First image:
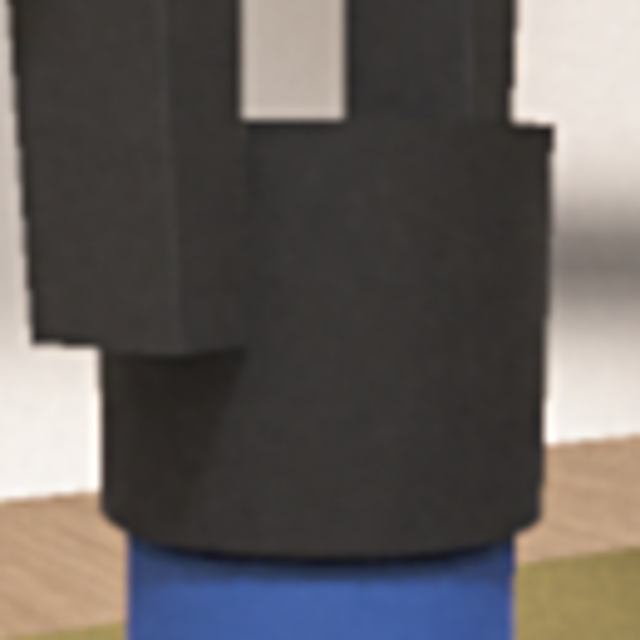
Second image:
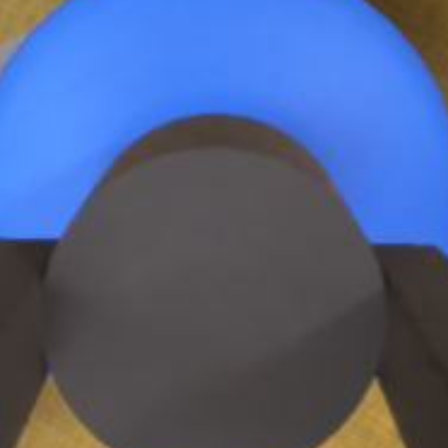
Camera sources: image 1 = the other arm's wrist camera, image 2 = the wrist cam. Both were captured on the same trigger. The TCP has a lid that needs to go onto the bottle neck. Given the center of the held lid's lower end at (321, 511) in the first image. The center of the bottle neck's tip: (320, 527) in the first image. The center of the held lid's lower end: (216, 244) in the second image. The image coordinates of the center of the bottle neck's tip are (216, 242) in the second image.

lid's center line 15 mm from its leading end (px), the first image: (322, 291)
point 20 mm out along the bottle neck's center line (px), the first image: (321, 232)
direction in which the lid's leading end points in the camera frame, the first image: [0.00, 0.98, 0.18]
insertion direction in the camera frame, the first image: [0.00, 0.98, 0.19]
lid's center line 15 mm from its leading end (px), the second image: (215, 282)
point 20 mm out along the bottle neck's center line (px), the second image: (215, 295)
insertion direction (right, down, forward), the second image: [-0.03, -0.13, 0.99]
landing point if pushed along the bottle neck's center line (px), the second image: (216, 242)
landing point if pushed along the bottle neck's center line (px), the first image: (321, 527)
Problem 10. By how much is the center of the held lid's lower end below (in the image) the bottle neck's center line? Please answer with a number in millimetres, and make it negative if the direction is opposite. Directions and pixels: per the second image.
-0.1
